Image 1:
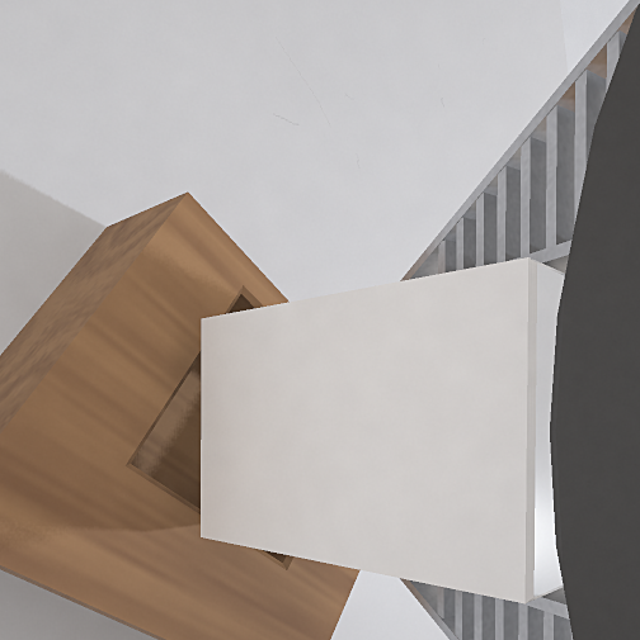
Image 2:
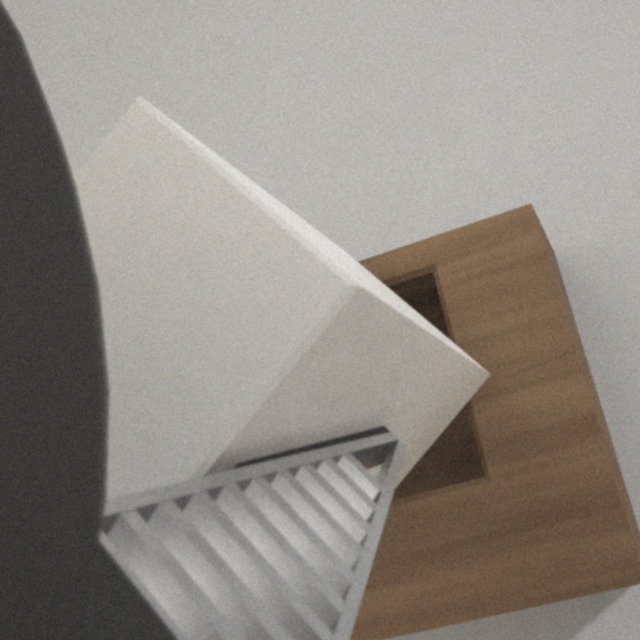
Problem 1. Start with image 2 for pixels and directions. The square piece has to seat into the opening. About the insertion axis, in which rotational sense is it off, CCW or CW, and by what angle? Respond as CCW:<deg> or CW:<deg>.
CCW:34
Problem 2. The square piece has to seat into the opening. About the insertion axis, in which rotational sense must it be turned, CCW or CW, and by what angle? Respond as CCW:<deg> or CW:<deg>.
CW:34
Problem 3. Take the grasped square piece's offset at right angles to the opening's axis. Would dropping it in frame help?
Yes
